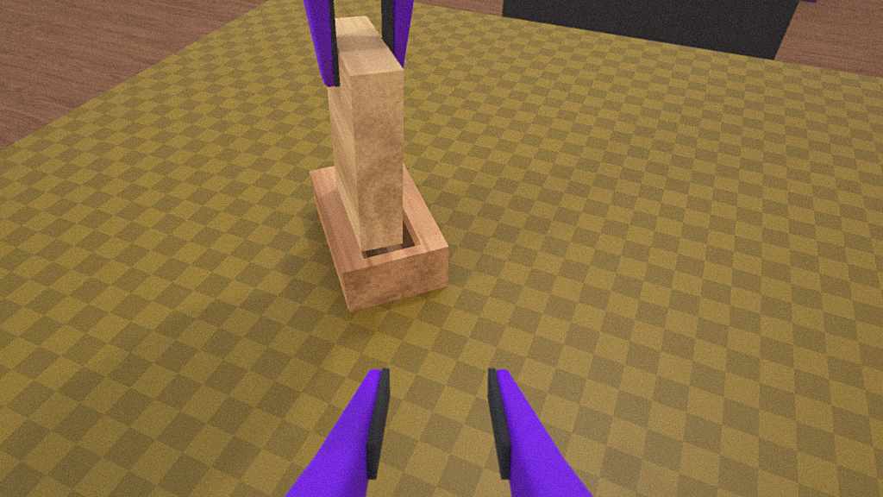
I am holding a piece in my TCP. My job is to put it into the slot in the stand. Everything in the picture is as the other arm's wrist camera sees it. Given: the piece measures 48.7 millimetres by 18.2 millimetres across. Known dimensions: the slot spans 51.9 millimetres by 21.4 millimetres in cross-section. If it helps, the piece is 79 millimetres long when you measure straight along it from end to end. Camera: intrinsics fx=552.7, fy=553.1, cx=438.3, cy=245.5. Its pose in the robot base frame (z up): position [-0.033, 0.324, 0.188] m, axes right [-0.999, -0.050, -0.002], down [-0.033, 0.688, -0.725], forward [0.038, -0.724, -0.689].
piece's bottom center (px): (367, 213)
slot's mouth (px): (375, 211)
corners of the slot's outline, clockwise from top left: (340, 184), (382, 175), (415, 242), (367, 254)
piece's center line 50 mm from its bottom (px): (362, 115)
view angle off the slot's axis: 50°
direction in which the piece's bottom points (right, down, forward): [-0.05, 0.74, 0.68]

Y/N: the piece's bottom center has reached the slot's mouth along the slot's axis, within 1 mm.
yes
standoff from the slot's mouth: 0.6 mm
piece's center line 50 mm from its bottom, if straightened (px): (356, 116)
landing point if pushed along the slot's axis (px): (367, 214)

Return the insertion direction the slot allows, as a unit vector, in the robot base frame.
[0.00, 0.00, -1.00]

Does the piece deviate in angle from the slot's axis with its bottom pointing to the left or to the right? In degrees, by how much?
left, 3°

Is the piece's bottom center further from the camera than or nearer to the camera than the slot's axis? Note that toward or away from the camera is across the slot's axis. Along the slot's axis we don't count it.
nearer

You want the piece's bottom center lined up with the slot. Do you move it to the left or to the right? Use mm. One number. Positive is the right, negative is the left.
3.7

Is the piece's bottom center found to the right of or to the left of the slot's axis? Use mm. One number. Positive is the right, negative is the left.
-3.7

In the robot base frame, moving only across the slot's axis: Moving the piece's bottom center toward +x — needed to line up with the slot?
no

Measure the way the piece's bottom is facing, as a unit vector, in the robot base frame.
[0.05, 0.02, -1.00]
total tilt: 3°
